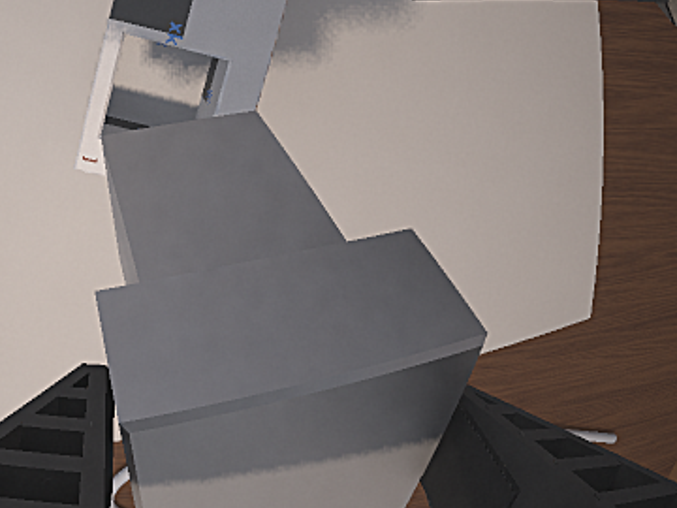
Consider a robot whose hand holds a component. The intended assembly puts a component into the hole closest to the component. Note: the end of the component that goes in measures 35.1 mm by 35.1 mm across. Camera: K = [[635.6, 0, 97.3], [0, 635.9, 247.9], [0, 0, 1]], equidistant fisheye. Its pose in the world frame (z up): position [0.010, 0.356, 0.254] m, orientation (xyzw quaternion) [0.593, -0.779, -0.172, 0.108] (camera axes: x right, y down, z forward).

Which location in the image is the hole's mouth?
[164, 98]
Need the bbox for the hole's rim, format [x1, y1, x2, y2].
[100, 34, 229, 160]
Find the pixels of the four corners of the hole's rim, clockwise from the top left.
[125, 34], [229, 61], [201, 160], [100, 136]
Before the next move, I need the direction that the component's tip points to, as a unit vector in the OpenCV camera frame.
[-0.12, -0.62, 0.77]
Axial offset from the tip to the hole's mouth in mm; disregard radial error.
Unclear when looking along the axis: probably 51 to 74 mm. A look from the side would help.
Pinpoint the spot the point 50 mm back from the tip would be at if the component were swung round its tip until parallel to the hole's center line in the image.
[210, 279]
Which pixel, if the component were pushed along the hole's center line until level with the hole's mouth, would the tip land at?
[164, 124]
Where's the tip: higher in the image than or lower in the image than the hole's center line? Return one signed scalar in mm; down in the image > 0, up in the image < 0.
8.9
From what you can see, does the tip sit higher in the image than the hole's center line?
No
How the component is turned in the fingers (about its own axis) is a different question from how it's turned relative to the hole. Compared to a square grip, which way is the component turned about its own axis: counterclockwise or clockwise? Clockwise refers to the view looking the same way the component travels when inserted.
Counterclockwise
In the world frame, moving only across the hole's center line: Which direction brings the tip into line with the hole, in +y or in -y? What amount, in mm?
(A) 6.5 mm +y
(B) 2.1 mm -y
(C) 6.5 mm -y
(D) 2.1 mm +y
B
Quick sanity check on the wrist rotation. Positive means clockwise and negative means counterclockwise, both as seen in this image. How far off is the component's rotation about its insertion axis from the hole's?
-22°
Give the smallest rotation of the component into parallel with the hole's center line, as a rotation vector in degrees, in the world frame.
[-5, 17, 0]
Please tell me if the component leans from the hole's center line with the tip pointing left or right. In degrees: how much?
Left, 9°
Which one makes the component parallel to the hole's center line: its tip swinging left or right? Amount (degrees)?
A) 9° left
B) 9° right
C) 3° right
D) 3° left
B
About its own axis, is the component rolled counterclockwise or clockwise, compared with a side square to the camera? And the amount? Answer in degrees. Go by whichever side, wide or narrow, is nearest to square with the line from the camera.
Clockwise, 16°
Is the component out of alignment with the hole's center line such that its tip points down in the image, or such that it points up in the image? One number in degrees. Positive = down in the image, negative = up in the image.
-15
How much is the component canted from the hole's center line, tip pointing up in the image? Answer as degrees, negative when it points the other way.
15
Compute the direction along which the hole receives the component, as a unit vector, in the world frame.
[0.00, 0.00, -1.00]
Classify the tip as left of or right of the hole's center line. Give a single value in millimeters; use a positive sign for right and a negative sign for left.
0.3
